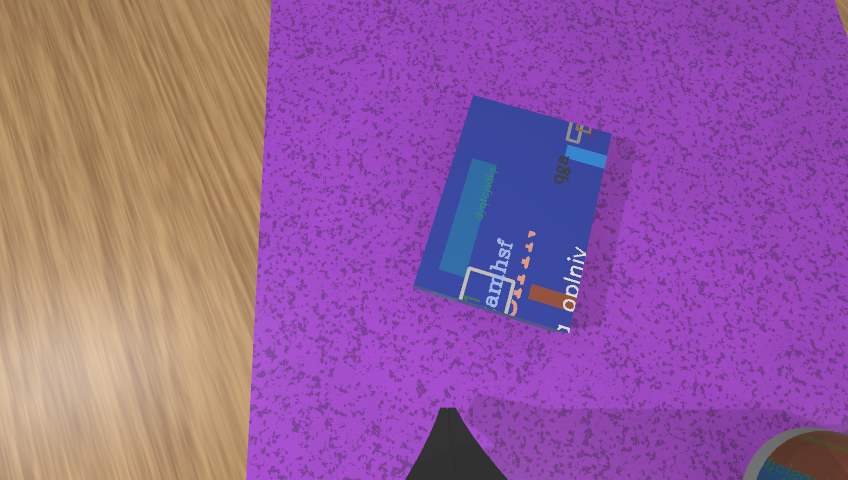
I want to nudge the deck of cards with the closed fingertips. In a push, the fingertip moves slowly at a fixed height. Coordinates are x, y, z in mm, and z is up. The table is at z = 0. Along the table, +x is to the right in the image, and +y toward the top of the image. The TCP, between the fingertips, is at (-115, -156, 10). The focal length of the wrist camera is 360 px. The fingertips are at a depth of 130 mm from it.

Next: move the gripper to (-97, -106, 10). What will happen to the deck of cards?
It slides along with almost no turn.
